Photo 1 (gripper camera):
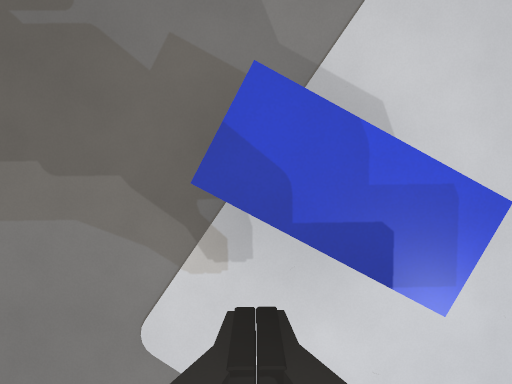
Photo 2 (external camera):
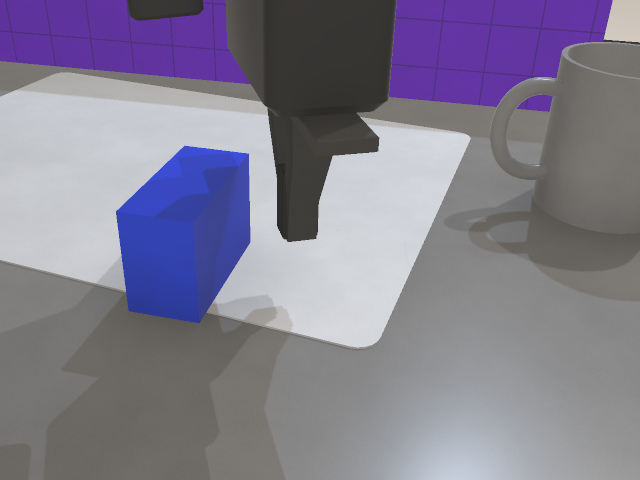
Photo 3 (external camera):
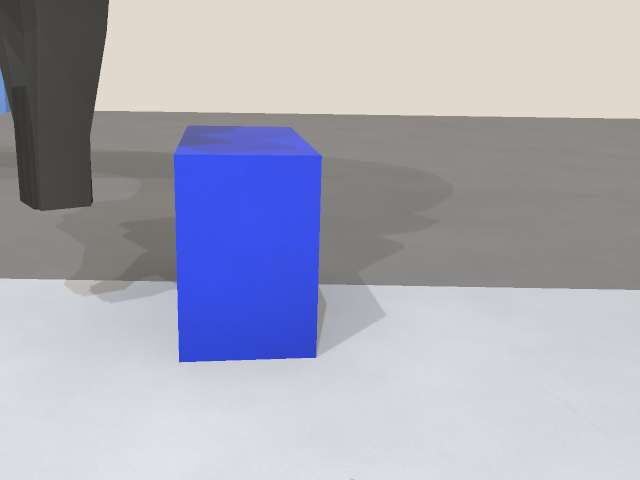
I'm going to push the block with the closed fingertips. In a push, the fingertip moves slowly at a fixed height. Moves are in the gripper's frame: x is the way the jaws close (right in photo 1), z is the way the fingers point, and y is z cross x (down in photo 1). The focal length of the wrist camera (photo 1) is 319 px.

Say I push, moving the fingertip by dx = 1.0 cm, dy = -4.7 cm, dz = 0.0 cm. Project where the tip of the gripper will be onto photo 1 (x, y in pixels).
(286, 188)

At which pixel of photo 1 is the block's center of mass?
(328, 186)

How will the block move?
It slides, and turns clockwise by about 15° (seen from above).

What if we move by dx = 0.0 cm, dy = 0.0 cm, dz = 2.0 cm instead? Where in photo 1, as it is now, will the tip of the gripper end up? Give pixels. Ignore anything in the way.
(255, 304)
